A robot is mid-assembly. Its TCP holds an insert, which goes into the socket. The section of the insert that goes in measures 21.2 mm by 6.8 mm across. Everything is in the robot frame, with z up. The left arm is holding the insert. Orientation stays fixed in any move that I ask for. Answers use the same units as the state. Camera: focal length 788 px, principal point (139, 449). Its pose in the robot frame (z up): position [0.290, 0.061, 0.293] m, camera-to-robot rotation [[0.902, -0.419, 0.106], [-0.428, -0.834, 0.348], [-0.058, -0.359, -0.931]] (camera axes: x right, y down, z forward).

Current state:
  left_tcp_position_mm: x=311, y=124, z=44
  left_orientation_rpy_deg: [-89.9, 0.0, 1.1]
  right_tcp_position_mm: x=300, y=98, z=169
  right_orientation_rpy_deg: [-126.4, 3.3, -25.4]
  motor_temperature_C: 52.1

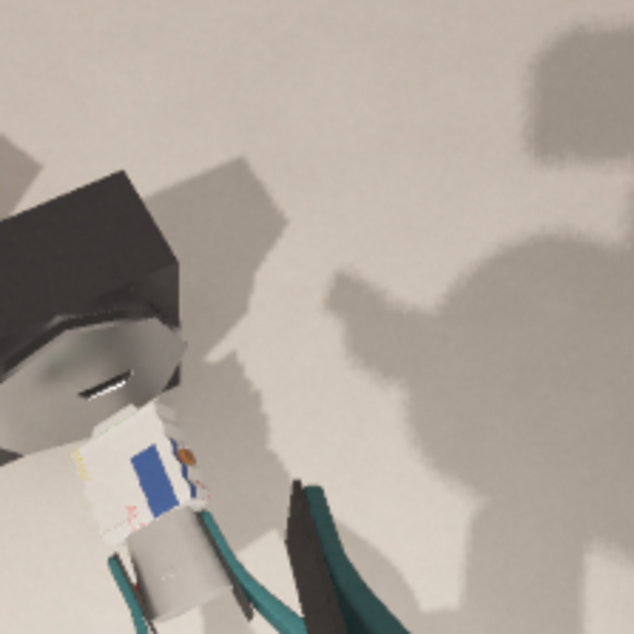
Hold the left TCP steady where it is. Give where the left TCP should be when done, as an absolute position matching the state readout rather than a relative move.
x=311, y=124, z=44
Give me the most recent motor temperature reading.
52.1 C
